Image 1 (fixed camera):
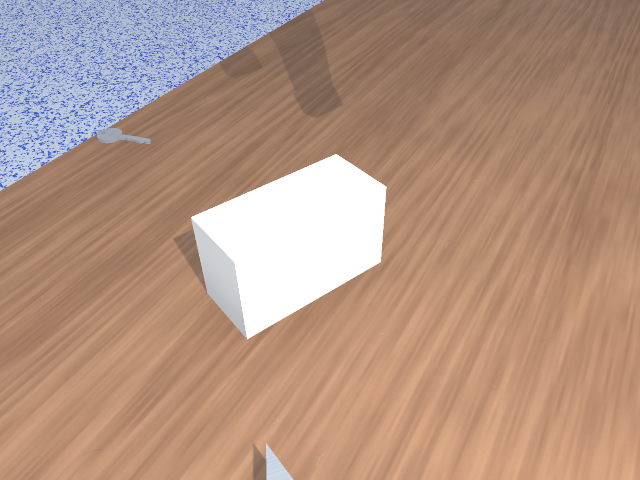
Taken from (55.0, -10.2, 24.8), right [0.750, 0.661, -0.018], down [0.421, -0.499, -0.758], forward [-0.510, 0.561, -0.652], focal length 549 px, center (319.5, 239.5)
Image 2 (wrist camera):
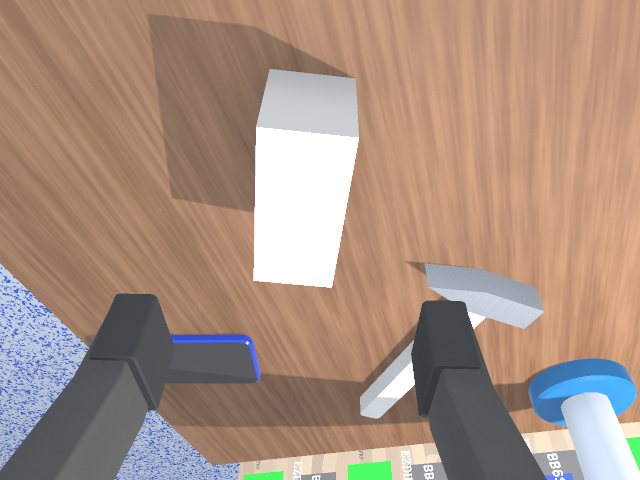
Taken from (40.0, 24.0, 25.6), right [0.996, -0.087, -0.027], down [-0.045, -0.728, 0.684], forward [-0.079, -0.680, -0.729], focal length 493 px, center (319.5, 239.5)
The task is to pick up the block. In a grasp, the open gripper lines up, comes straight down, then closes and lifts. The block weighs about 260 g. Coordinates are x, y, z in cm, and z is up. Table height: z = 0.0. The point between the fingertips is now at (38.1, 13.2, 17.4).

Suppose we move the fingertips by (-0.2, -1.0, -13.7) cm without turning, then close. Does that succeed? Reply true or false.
true
